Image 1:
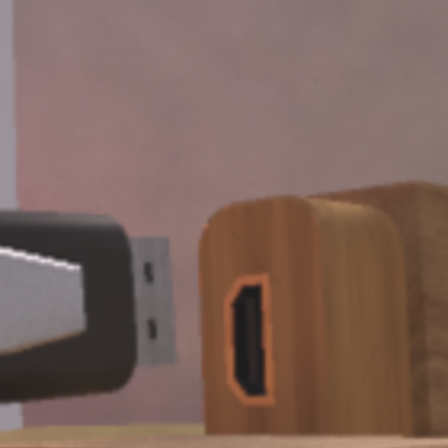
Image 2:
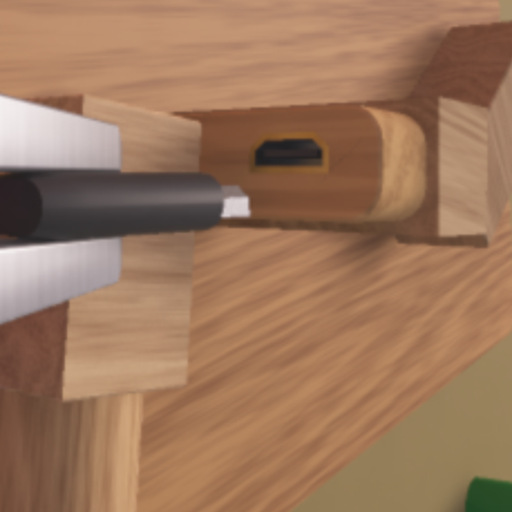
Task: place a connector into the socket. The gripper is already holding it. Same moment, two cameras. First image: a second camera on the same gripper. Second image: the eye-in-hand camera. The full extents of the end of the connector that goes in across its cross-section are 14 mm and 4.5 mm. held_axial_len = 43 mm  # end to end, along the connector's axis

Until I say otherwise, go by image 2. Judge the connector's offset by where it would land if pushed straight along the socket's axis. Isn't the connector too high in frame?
No
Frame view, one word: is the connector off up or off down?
down
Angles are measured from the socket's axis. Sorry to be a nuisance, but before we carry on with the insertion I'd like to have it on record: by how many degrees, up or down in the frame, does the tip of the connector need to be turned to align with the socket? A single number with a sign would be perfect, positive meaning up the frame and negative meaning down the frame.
-1.7°
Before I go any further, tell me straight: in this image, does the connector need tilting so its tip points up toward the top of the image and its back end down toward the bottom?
No
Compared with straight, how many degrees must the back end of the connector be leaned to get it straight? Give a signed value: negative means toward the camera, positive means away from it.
-2.8°
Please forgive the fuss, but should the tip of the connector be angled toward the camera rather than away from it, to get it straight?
No
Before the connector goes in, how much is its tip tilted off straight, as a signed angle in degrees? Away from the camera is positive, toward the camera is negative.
-2.8°
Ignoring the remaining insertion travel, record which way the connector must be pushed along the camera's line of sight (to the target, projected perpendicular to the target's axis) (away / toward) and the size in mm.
Away, 4 mm
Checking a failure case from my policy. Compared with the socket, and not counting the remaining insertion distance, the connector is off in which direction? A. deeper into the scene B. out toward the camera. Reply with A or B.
B
